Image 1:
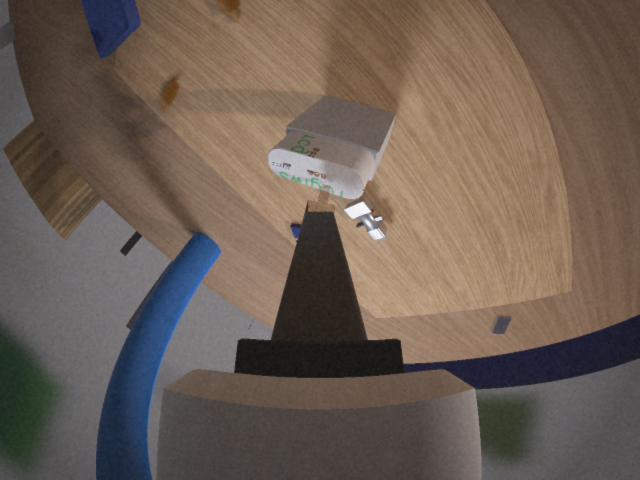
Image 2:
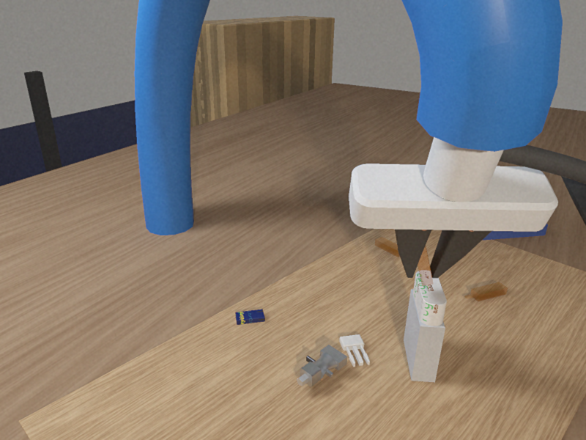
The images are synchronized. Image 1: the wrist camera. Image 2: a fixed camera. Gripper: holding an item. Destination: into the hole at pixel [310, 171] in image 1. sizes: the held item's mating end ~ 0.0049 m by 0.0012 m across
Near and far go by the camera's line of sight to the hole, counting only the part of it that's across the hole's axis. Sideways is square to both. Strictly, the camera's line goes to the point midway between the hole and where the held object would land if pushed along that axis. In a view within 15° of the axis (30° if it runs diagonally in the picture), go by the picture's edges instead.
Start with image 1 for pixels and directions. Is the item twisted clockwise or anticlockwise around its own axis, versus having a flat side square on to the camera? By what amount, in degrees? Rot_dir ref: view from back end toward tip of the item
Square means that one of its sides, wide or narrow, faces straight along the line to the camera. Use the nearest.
Hard to tell from this view: probably between 21.0° clockwise and 14.0° anticlockwise. A closer look or another angle would help.

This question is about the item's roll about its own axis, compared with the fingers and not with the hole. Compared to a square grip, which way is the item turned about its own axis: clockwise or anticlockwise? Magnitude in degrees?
Can't tell exactly from this view: somewhere between 9.0° clockwise and 26.0° anticlockwise. I'd look again from closer, or from another side.

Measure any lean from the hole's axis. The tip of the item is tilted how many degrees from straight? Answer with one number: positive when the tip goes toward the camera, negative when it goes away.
+12.2°

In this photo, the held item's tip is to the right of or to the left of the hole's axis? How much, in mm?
11.0 mm right

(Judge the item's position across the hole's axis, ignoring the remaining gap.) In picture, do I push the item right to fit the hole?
No

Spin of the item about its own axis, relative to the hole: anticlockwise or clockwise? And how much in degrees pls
Can't tell exactly from this view: probably between 10.0° clockwise and 25.0° anticlockwise. I'd look again from closer, or from another side.

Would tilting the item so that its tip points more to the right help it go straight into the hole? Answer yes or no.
yes

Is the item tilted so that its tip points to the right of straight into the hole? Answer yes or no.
no
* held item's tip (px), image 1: (326, 185)
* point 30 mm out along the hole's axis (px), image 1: (283, 207)
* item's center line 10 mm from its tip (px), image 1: (322, 201)
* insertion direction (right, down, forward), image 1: [0.39, -0.72, 0.57]
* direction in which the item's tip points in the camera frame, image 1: [0.20, -0.92, 0.33]
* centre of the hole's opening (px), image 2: (431, 285)
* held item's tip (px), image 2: (428, 289)
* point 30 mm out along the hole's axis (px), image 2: (435, 257)
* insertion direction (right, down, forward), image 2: [-0.02, 0.90, 0.43]
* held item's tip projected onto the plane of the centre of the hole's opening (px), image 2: (428, 291)
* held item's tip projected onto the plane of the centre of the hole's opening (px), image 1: (327, 183)
